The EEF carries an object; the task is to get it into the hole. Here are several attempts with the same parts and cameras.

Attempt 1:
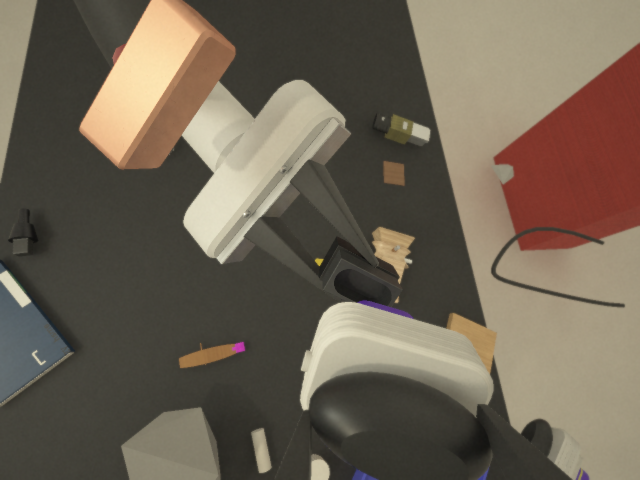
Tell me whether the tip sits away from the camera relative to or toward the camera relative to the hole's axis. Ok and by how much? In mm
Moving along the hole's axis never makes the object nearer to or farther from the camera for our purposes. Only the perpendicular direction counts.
6.9 mm away
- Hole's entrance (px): x=363, y=290
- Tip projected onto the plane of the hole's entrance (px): x=374, y=299
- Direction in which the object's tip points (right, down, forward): [0.07, -0.29, 0.95]

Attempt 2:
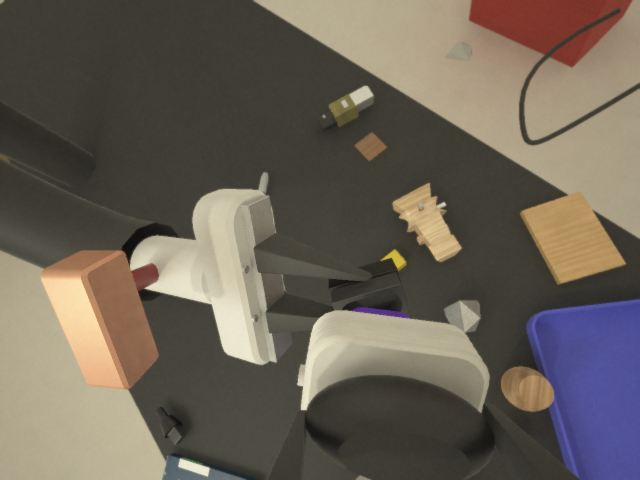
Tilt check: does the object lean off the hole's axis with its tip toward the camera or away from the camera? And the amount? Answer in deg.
1 degree away
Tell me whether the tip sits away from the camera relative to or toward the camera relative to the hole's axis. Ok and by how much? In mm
1.8 mm toward
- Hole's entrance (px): x=371, y=310
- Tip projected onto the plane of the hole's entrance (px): x=374, y=306
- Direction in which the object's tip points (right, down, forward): [0.06, -0.25, 0.97]

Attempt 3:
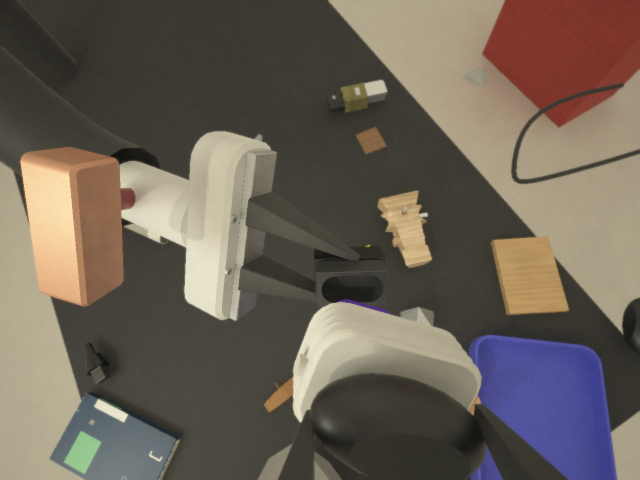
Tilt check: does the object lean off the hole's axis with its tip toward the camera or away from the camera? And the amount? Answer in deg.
1 degree toward
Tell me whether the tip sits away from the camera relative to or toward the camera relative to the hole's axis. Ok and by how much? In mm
4.7 mm away
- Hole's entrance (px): x=352, y=289
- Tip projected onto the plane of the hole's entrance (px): x=357, y=297
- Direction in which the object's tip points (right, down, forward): [-0.08, -0.30, 0.95]

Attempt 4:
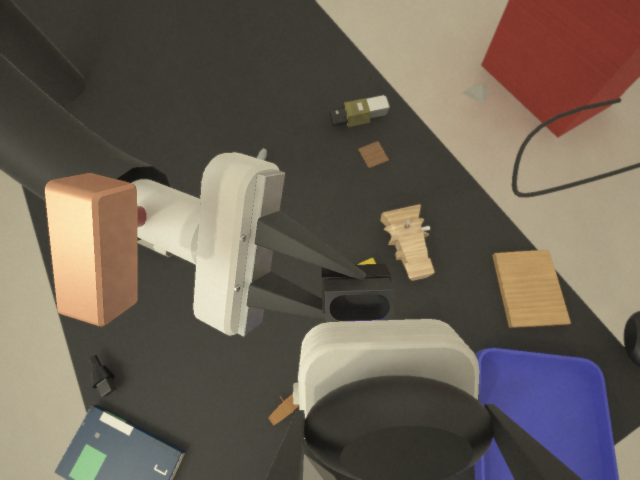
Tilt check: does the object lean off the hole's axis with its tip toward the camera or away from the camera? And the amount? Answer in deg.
6 degrees away
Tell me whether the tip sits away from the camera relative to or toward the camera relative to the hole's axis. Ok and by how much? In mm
2.1 mm away
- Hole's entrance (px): x=359, y=307
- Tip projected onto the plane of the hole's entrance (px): x=362, y=310
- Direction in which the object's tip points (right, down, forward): [-0.01, -0.16, 0.99]

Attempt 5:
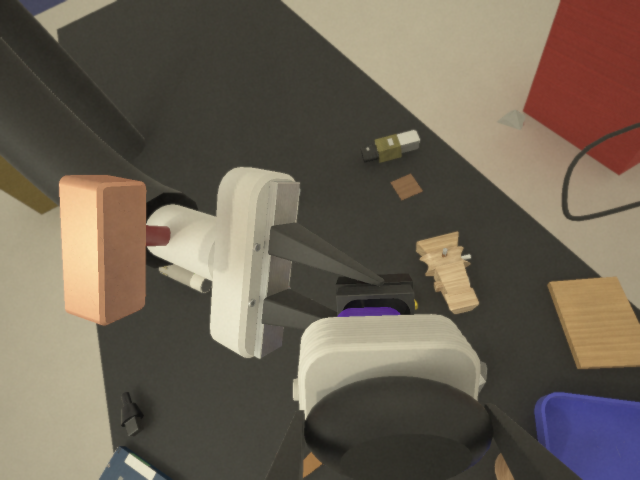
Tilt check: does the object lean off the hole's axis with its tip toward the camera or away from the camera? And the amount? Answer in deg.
10 degrees toward
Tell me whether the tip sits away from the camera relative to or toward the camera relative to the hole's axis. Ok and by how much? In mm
1.7 mm away
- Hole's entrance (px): x=375, y=314
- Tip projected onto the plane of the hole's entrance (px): x=368, y=318
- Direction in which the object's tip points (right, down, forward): [-0.02, -0.27, 0.96]
